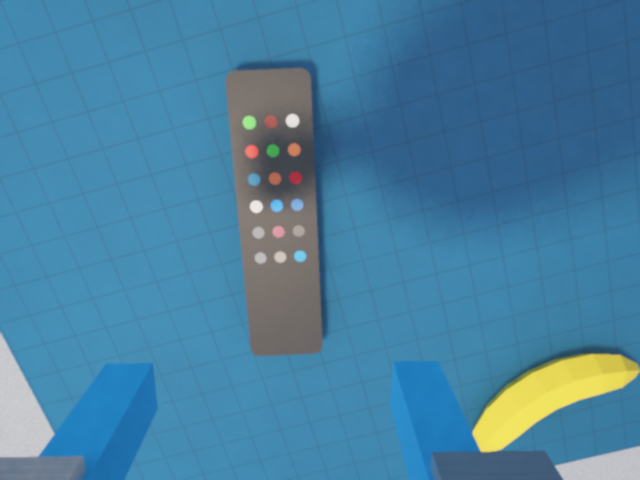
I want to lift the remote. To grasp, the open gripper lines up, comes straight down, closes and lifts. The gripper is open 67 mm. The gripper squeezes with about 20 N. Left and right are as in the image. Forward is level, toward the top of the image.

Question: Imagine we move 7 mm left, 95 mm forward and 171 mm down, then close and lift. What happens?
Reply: A finger catches its edge, and pushes it aside.

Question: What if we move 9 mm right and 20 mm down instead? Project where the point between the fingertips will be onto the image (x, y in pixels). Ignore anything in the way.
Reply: [306, 346]

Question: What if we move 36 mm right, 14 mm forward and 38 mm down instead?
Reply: [383, 286]

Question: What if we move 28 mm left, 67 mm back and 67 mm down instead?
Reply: [227, 426]

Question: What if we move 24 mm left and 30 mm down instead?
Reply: [210, 333]
